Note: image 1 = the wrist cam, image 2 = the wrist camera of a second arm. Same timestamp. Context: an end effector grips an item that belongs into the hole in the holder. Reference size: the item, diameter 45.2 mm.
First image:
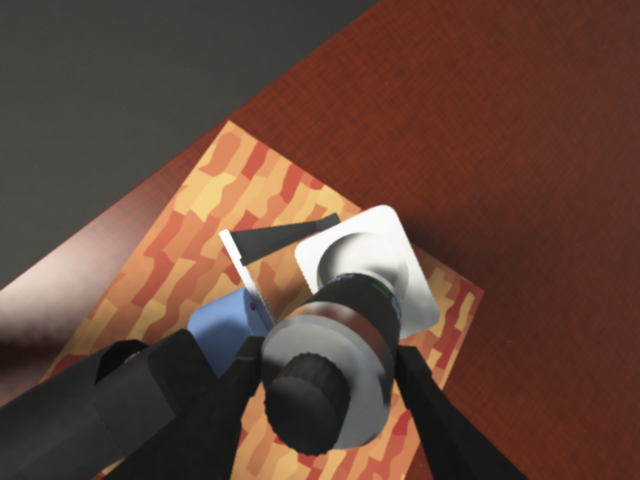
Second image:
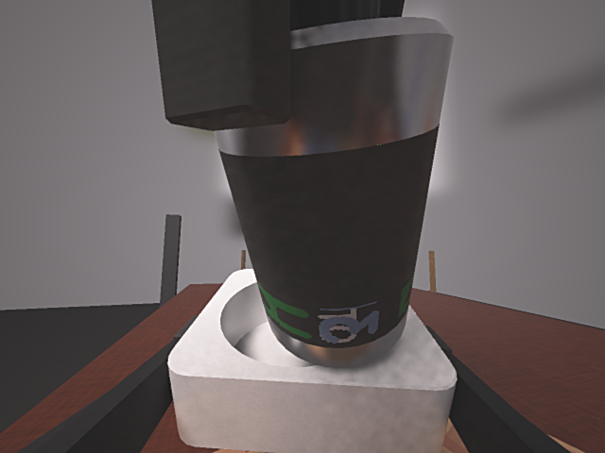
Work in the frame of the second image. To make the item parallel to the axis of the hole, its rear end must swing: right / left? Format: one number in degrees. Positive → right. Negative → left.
6

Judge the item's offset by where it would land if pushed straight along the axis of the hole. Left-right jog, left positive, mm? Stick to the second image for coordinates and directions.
13.6 mm

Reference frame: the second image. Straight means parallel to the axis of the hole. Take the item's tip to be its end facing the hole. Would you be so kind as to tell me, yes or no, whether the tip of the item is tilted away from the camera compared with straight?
Yes

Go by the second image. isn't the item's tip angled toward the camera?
no

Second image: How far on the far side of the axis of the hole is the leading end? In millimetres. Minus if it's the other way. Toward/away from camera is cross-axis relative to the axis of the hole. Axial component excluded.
-7.1

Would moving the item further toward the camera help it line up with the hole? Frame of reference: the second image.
No

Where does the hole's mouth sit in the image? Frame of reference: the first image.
(361, 277)

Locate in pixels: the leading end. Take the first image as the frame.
(361, 306)

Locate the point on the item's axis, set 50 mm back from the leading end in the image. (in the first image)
(334, 353)

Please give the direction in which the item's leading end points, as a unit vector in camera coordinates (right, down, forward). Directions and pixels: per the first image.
[0.38, -0.11, 0.92]

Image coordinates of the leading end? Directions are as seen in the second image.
(333, 302)

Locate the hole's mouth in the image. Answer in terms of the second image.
(295, 307)

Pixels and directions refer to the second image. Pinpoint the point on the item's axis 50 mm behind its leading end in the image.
(323, 154)

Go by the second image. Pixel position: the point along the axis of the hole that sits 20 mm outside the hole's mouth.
(296, 258)

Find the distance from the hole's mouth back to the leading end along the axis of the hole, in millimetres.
7.3 mm

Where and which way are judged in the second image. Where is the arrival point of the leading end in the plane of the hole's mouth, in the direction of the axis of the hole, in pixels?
(332, 321)

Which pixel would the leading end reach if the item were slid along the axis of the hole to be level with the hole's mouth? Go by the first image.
(359, 302)

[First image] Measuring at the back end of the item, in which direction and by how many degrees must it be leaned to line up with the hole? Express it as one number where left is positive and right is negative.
-17°

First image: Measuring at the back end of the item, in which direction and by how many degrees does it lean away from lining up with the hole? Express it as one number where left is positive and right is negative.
+17°
